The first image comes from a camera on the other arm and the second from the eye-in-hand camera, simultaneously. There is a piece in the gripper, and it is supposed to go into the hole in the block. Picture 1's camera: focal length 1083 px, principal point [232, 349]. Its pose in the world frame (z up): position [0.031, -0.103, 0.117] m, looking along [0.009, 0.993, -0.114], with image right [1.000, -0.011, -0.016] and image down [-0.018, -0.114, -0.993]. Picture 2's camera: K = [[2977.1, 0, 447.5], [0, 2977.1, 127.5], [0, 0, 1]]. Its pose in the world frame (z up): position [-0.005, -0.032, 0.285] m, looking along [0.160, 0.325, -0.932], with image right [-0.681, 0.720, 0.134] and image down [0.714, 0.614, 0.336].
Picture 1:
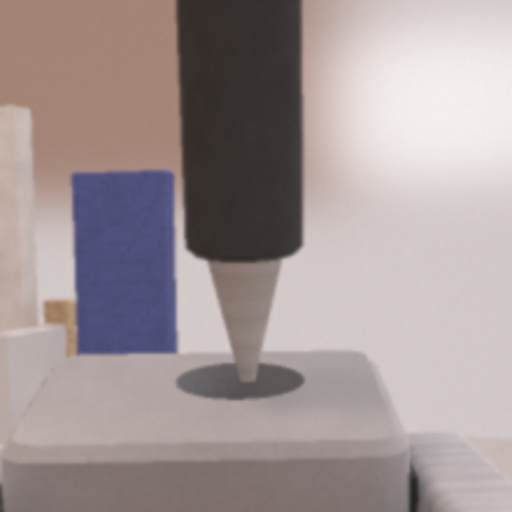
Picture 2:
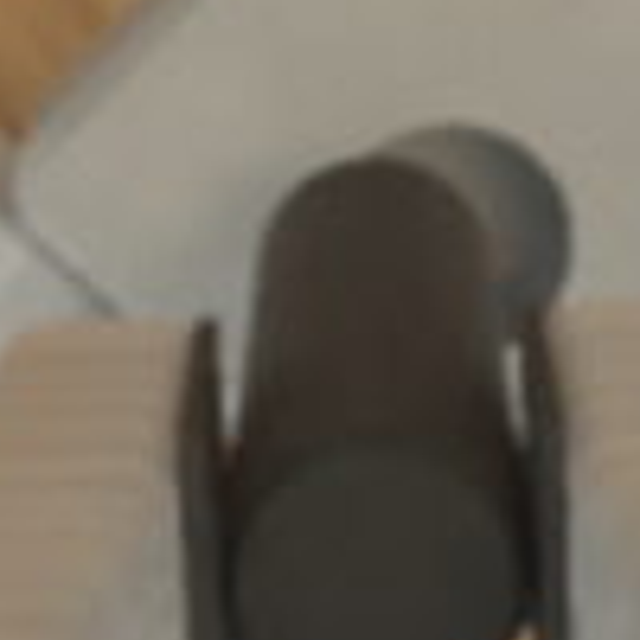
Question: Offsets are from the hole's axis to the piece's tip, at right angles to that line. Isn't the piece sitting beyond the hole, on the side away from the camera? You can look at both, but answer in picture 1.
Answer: No
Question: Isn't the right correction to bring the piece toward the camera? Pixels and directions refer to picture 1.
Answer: No
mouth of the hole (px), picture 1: [240, 380]
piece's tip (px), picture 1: [247, 379]
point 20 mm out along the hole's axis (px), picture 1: [236, 231]
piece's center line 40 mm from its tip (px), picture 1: [240, 54]
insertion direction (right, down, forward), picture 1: [0.02, 0.97, 0.26]
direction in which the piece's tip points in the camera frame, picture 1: [0.03, 0.96, 0.27]
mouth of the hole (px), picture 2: [449, 244]
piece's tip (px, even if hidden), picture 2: [373, 201]
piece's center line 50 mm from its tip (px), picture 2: [375, 444]
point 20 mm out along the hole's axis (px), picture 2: [459, 332]
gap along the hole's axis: 0.20 cm
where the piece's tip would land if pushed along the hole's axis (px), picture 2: [373, 193]
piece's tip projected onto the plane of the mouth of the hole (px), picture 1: [247, 394]
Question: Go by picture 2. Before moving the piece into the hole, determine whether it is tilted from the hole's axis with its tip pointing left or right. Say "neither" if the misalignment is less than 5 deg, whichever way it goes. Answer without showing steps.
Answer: neither
